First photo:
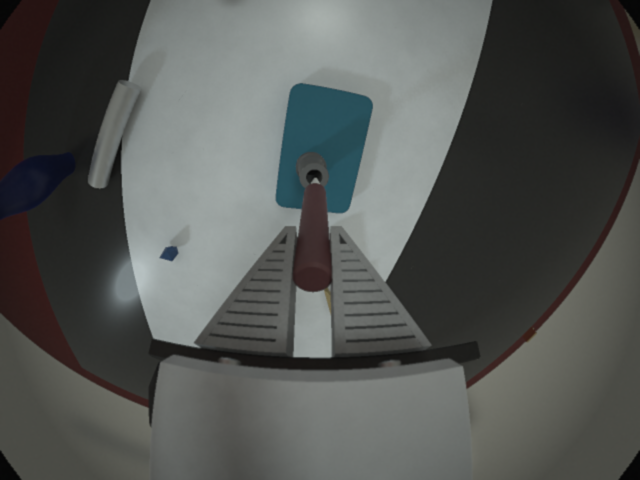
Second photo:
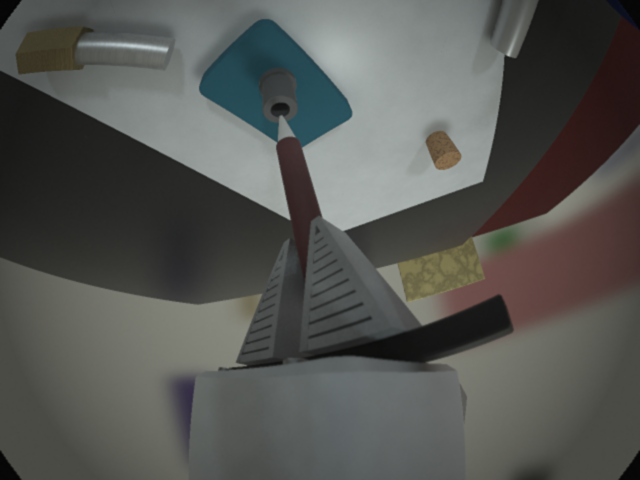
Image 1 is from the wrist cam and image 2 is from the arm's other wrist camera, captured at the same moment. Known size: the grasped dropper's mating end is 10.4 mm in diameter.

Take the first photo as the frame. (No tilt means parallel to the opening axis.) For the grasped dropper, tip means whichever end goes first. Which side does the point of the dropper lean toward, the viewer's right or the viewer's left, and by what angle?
The viewer's right, 5.9°

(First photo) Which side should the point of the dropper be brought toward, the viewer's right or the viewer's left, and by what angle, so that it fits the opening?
The viewer's left, 5.9°
